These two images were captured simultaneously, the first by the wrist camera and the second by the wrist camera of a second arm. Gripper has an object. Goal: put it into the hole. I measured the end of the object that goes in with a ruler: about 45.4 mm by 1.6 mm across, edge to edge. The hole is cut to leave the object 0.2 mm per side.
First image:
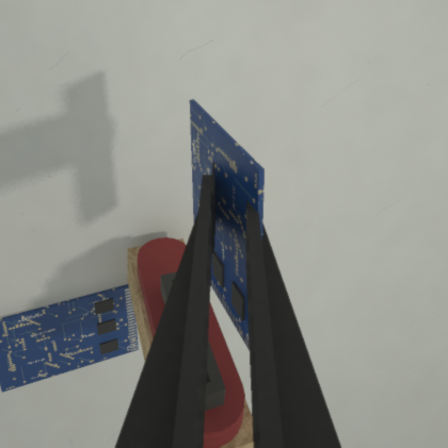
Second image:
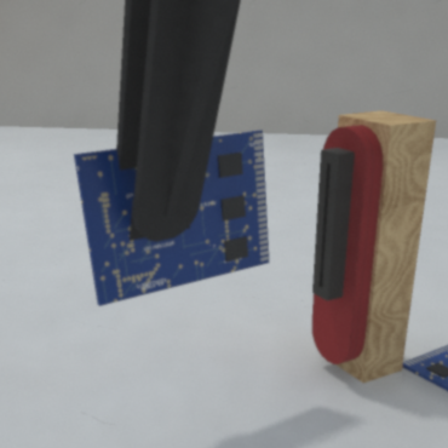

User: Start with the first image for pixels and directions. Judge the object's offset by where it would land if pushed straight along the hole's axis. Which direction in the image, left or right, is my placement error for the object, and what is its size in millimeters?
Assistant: Right, 11.4 mm

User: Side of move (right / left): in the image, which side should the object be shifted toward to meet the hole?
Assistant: Left

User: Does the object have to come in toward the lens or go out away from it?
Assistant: out

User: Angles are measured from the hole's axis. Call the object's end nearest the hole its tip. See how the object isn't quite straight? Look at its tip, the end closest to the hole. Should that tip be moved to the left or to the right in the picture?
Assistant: Left

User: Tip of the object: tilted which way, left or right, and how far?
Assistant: 4° to the right

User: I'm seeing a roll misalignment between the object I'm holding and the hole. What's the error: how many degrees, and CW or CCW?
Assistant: 7° CCW

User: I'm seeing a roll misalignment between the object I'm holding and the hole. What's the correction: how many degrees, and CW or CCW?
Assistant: 7° CW

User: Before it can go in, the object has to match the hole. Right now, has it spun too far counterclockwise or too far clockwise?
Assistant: counterclockwise

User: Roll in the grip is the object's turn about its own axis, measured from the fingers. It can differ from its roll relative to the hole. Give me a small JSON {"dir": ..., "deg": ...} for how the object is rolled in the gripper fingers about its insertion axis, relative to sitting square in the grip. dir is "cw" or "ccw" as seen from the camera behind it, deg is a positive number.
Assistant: {"dir": "ccw", "deg": 27}

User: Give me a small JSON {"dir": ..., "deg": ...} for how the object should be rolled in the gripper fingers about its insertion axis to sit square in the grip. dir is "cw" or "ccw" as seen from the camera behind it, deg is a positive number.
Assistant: {"dir": "cw", "deg": 27}

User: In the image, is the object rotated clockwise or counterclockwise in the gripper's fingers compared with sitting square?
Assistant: counterclockwise
